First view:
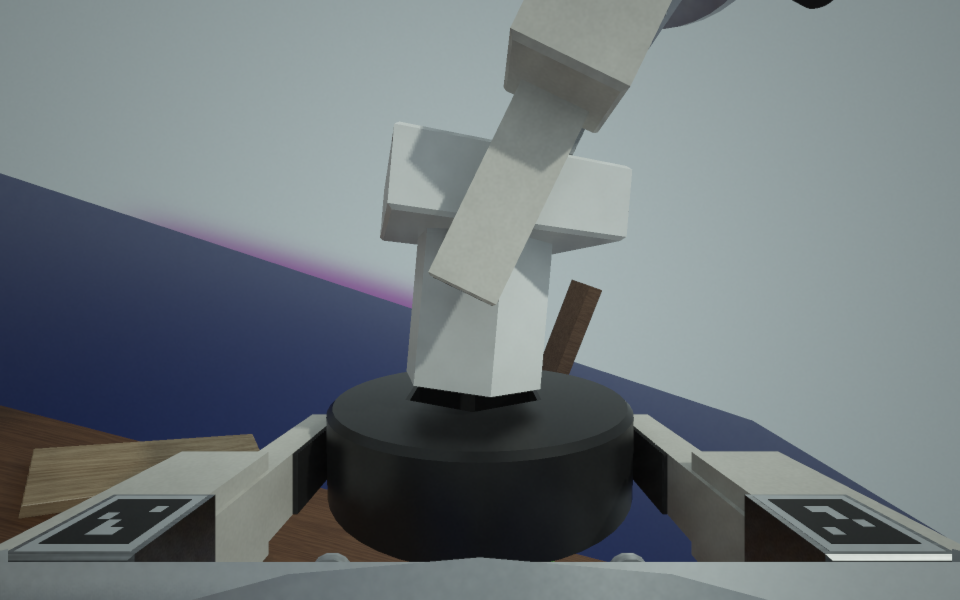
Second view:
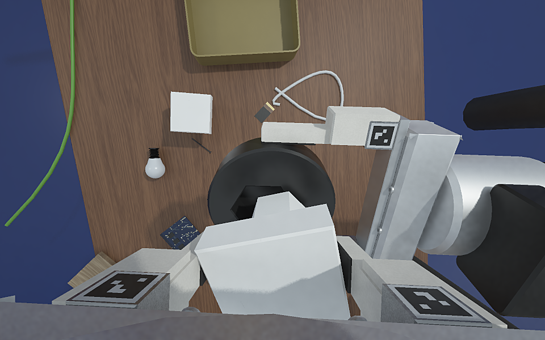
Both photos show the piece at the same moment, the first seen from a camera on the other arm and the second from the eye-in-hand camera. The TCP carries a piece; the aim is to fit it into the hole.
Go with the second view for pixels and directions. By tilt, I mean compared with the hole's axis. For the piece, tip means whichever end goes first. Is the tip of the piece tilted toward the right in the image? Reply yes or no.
yes

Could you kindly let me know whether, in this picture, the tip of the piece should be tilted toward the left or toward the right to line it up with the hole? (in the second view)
The tip should be tilted toward the left.

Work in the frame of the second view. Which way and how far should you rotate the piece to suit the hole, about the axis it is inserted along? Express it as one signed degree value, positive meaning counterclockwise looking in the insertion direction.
-15°

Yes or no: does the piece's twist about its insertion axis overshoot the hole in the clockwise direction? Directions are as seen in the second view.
No

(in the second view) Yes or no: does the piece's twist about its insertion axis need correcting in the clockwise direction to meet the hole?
Yes

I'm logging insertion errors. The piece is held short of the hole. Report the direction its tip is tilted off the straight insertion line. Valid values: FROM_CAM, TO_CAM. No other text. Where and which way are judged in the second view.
FROM_CAM

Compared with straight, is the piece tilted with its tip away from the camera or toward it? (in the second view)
It's tilted with its tip away from the camera.

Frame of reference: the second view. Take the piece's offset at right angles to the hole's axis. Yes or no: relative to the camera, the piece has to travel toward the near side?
Yes

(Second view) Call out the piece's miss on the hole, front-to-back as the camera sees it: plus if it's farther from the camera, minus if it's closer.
+1.0 mm

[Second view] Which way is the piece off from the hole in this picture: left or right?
right

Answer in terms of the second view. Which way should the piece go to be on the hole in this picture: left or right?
left

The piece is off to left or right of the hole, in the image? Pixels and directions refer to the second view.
Right
